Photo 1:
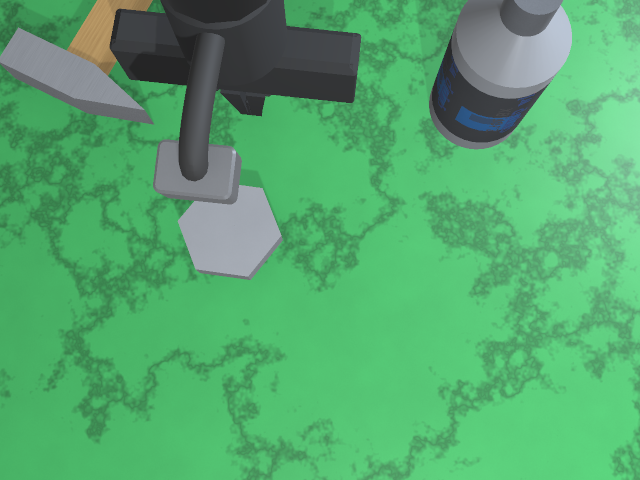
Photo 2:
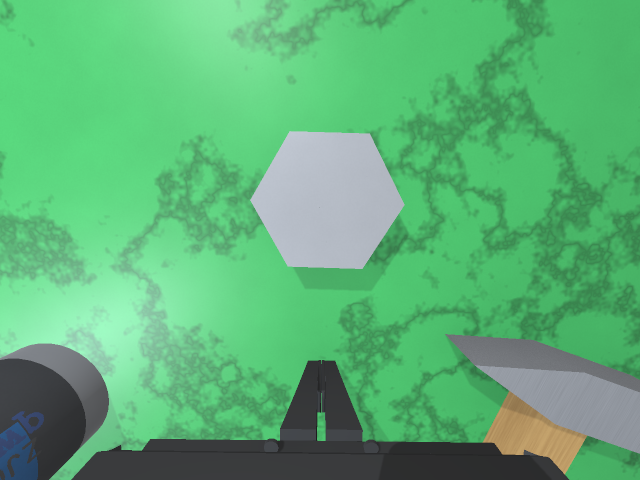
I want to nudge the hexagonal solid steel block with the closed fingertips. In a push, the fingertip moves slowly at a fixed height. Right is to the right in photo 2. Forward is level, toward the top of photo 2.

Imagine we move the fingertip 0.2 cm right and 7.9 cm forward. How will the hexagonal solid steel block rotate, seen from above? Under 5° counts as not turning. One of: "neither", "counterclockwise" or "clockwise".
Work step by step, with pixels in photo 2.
The push goes from (321, 369) to (325, 230).
In photo 2, it goes mostly up.
The center of mass is at (326, 202).
The push's line passes through the center of mass.
Pushing up, through the center of mass, slides it with almost no turn.
Answer: neither

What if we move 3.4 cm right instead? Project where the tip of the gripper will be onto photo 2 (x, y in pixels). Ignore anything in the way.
(382, 369)

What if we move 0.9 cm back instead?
(321, 384)
